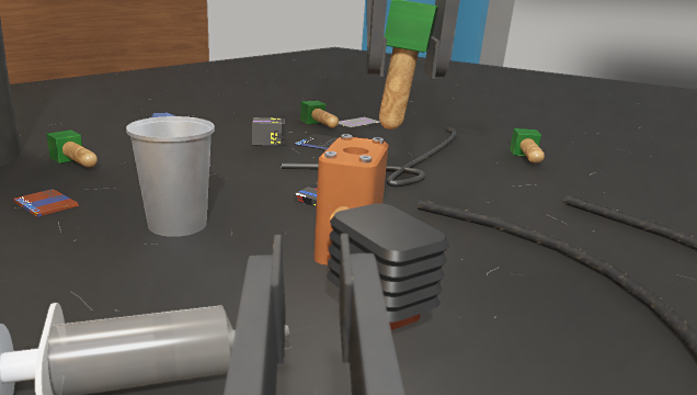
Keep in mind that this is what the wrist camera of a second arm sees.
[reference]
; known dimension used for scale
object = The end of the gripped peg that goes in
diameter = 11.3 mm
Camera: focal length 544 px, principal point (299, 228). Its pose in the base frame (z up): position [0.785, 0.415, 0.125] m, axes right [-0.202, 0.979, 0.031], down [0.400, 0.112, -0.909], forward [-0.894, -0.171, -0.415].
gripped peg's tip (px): (388, 128)
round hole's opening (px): (356, 150)
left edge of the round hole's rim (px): (343, 149)
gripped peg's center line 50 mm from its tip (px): (413, 12)
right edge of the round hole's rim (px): (368, 151)
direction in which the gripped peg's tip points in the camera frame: [-0.14, 0.90, 0.42]
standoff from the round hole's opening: 11.7 mm
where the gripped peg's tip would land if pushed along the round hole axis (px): (386, 153)
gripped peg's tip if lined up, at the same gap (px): (357, 126)

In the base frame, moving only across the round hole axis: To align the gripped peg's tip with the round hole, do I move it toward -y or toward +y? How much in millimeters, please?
-y, 14.3 mm

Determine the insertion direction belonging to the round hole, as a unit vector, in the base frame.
[0.00, 0.00, -1.00]

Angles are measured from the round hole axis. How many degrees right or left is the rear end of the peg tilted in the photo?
6° right.

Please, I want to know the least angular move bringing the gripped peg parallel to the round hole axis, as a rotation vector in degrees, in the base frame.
[6, 1, 0]
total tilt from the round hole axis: 6°
